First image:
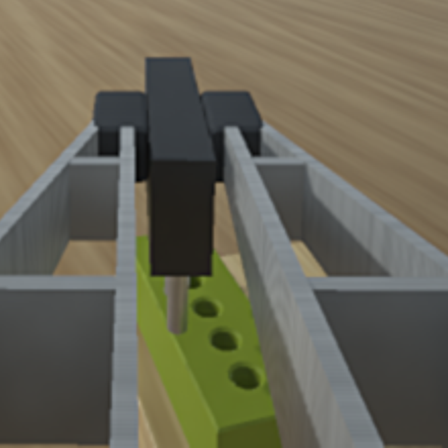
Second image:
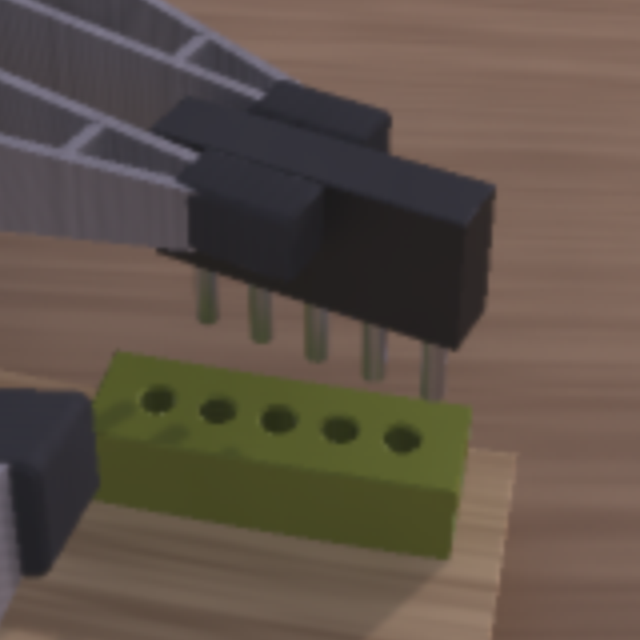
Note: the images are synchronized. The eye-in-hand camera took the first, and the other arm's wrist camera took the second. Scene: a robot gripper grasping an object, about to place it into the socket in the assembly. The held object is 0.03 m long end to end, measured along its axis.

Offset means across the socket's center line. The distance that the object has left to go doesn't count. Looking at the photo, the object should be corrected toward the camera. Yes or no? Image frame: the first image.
Yes

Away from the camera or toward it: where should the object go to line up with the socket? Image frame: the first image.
Toward it

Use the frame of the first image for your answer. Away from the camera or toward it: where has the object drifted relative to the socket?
Away from it

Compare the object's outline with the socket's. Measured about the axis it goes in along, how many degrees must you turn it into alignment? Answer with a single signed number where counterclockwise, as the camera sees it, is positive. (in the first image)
+16 degrees

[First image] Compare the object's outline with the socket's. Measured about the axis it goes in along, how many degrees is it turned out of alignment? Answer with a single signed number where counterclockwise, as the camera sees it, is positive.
-16 degrees

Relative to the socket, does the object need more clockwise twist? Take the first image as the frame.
No.

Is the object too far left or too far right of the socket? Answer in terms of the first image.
left

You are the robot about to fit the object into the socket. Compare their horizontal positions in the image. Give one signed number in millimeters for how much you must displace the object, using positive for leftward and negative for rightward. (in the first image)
-6.3 mm

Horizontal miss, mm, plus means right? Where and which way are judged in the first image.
-6.3 mm
